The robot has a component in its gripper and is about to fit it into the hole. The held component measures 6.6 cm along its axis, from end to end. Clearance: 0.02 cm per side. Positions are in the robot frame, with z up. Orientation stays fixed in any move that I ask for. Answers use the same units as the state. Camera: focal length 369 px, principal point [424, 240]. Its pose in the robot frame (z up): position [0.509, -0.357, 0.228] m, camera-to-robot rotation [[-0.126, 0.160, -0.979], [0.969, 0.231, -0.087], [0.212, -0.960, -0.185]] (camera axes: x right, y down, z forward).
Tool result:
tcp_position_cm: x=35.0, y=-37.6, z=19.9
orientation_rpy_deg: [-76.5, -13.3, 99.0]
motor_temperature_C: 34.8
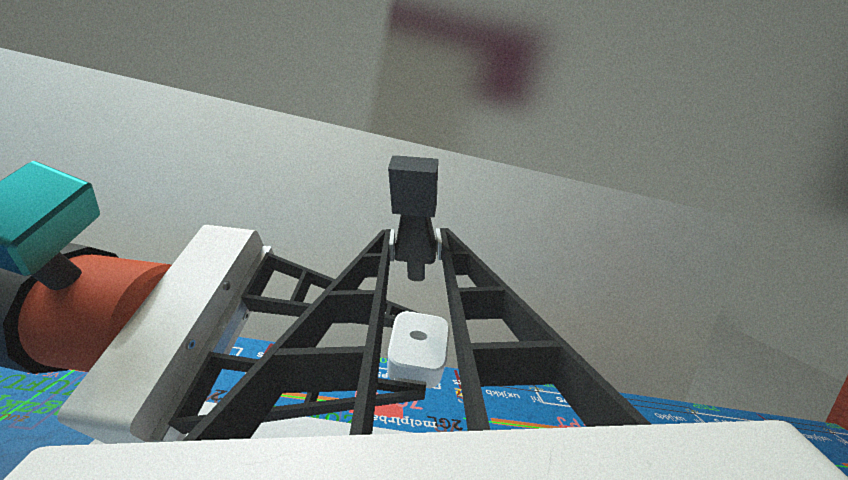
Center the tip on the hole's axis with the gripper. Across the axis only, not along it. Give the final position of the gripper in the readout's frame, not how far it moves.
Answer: x=36.6, y=-36.9, z=18.7
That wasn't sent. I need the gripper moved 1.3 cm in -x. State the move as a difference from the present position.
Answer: x=-1.3, y=0.0, z=0.0
